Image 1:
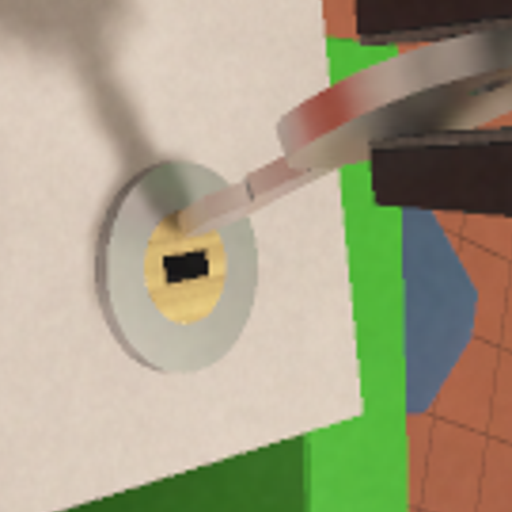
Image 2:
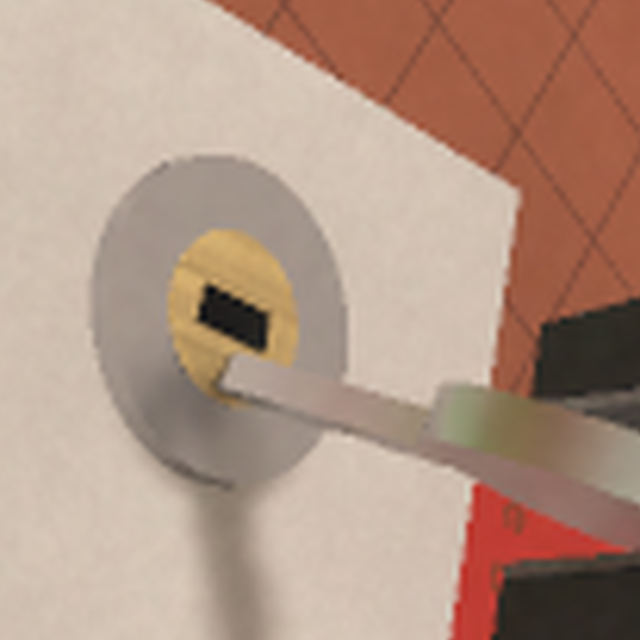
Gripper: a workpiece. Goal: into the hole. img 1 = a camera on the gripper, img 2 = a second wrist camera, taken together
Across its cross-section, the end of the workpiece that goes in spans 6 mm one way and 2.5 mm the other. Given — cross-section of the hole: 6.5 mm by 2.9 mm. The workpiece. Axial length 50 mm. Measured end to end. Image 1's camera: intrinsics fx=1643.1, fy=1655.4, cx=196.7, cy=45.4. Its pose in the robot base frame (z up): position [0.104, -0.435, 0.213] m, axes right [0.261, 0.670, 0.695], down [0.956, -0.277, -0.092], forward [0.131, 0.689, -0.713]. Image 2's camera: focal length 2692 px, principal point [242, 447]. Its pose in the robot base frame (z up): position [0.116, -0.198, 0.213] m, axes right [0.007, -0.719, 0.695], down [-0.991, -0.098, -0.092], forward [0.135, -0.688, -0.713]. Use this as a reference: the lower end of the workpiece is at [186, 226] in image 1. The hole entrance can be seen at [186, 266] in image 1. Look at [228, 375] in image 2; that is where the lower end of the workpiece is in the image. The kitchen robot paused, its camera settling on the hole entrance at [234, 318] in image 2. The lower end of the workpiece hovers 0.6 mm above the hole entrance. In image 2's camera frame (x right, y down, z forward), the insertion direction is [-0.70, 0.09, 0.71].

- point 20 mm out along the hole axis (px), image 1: [326, 267]
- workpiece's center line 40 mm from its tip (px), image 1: [447, 88]
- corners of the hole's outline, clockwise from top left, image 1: [162, 256], [206, 248], [208, 276], [165, 285]
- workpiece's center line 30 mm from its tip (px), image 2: [561, 476]
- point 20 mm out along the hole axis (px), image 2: [458, 277]
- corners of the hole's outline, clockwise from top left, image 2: [203, 280], [271, 315], [264, 355], [196, 321]
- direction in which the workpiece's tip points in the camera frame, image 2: [-0.65, -0.22, 0.73]
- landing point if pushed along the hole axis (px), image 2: [222, 376]
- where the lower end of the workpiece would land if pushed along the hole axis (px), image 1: [182, 227]
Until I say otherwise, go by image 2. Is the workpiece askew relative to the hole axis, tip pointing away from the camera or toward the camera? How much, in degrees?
away, 5°
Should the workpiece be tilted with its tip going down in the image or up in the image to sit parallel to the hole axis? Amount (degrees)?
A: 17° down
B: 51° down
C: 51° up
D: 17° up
A
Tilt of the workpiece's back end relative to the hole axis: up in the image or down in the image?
down
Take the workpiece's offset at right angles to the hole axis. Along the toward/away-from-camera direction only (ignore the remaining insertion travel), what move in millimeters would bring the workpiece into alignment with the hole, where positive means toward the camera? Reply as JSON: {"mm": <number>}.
{"mm": -2.0}
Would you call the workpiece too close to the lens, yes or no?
Yes
